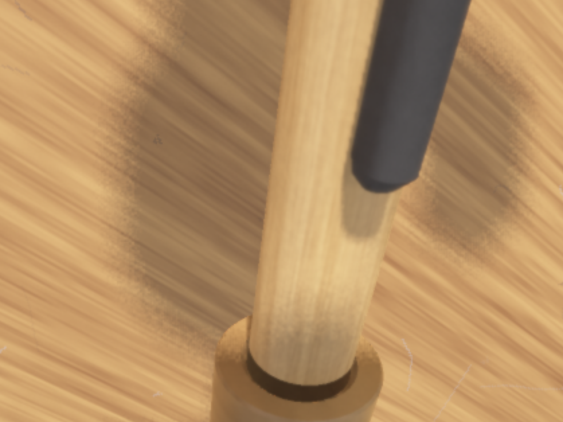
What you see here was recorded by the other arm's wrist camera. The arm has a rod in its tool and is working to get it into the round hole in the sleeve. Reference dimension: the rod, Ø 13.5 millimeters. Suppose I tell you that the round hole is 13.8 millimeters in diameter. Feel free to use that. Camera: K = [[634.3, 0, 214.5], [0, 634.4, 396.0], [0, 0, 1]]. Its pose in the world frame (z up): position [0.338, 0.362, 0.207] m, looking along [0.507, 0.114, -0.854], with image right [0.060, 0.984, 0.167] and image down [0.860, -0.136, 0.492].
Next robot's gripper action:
It's lined up and straight, so slide it straight in.
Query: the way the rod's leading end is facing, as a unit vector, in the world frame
[0.96, -0.06, -0.28]
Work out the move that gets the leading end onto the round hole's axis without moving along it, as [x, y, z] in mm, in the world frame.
[0.0, 0.0, 0.0]
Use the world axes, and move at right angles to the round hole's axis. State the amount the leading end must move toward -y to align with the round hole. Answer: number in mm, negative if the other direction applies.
0.0
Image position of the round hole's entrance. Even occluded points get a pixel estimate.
x=299, y=359
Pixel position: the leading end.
x=301, y=348
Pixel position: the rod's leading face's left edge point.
x=250, y=338
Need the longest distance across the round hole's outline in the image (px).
106 px
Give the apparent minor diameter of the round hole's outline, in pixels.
70 px
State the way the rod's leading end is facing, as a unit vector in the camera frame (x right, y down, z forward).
[-0.05, 0.69, 0.72]
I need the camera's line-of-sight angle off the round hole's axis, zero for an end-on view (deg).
48°
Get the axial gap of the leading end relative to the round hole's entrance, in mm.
2.1 mm
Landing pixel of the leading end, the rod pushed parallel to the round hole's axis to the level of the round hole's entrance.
x=299, y=359
